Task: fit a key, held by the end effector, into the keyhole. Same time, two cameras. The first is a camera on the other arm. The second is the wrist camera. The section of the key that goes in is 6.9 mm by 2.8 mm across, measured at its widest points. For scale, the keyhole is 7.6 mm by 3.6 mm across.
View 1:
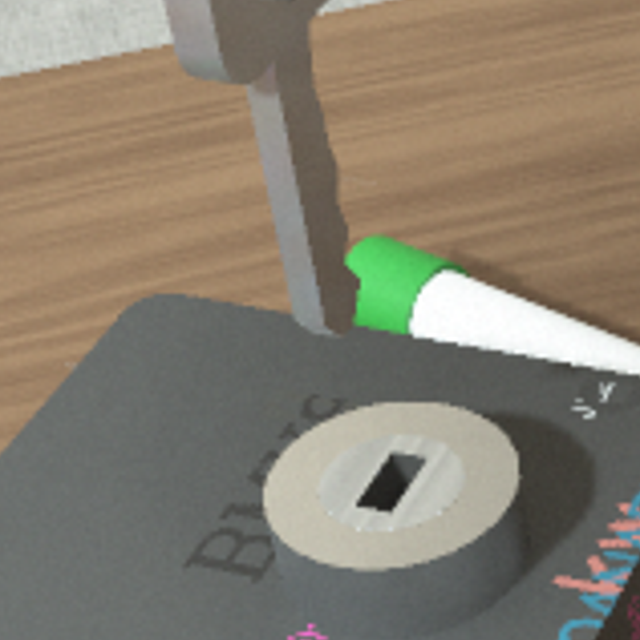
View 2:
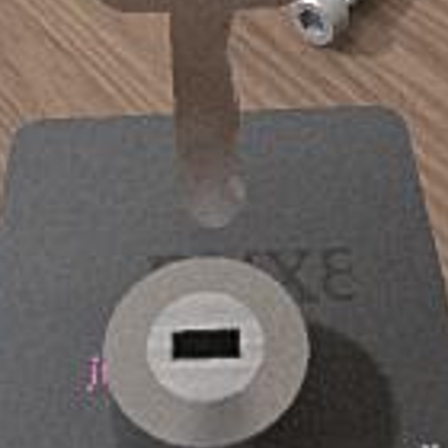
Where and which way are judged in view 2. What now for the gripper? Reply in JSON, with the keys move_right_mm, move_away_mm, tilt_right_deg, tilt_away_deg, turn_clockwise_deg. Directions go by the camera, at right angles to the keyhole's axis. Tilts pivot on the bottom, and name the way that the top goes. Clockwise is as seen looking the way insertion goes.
{"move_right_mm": -1.4, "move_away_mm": -3.7, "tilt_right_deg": 0, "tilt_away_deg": 0, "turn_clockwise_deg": 0}
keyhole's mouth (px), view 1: (391, 482)
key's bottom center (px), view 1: (333, 328)
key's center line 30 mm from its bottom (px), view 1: (273, 22)
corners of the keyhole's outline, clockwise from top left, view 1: (391, 451), (428, 458), (391, 513), (354, 506)
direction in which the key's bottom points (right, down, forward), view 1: [0.04, 0.77, 0.64]
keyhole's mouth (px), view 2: (205, 344)
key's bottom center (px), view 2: (213, 216)
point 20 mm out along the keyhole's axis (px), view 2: (199, 214)
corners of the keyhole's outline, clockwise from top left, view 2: (171, 331), (239, 328), (241, 358), (170, 361)
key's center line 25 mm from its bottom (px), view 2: (206, 32)
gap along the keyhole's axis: 15.4 mm
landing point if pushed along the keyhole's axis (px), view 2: (217, 313)
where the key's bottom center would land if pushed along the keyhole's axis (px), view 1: (360, 465)
